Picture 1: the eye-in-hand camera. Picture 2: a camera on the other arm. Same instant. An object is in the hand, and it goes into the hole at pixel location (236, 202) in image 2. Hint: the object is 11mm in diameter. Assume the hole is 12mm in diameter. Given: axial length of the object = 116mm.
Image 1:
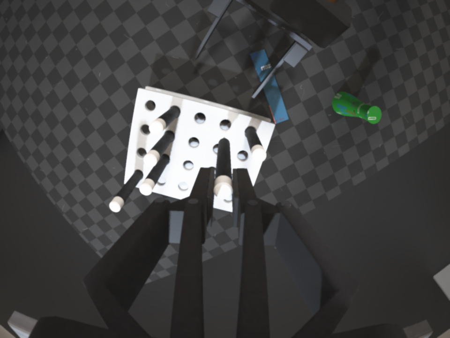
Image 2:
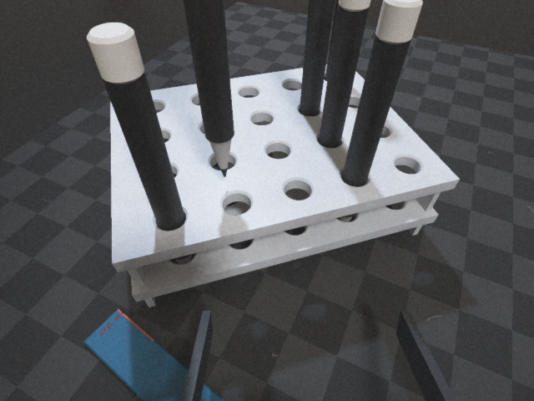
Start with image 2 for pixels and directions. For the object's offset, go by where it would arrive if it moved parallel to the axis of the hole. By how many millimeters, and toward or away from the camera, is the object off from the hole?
10.8 mm away from the camera.

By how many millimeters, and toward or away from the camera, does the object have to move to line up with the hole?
10.8 mm toward the camera.

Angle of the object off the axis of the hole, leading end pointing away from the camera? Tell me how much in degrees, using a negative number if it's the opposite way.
0.1

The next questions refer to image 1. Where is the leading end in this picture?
[224, 137]

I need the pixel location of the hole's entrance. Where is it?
[225, 125]

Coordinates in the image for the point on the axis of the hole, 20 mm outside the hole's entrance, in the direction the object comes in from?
[225, 129]

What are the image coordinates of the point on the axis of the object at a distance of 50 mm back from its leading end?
[223, 153]

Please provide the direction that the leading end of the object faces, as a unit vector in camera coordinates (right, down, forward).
[0.00, -0.39, 0.92]

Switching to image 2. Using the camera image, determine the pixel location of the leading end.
[224, 176]

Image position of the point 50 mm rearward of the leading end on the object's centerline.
[210, 60]

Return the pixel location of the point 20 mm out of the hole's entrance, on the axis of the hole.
[233, 166]

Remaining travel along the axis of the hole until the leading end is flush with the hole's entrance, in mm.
5.0 mm

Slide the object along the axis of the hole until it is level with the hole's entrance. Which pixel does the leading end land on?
[225, 184]

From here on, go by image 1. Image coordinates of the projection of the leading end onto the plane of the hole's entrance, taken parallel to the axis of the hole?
[224, 136]

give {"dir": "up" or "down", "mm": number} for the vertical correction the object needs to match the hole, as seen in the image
{"dir": "up", "mm": 11.4}
